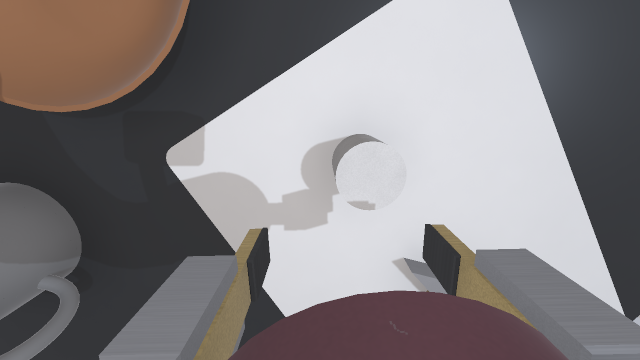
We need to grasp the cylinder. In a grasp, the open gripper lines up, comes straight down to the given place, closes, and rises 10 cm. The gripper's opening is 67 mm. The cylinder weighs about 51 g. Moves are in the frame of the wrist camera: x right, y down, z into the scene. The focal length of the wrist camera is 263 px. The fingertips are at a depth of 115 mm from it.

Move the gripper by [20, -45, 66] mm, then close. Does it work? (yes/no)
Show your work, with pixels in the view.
Open fingertips: [317, 155] and [414, 152]
Their height above the table: 10 mm
Way in: clear.
The fingers overlap it by 36 mm from their tips.
Width at the pads: 39 mm
Once gripped, the pads press on it head-on.
Weight: about 51 g
Center of mass: [364, 168], 7 mm horizontally from the middle of where it's gripped
The pads can hold that.
Answer: yes

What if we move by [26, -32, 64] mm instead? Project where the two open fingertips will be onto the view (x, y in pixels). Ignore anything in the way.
[326, 174] and [424, 172]

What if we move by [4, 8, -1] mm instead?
[278, 264] and [434, 260]

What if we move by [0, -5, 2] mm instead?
[270, 231] and [421, 228]

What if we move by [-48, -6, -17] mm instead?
[132, 240] and [312, 236]

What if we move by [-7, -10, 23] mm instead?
[265, 214] and [393, 211]

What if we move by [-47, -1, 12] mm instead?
[175, 236] and [314, 232]

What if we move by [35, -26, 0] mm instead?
[349, 185] and [503, 181]

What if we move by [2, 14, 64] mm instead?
[290, 242] and [389, 239]
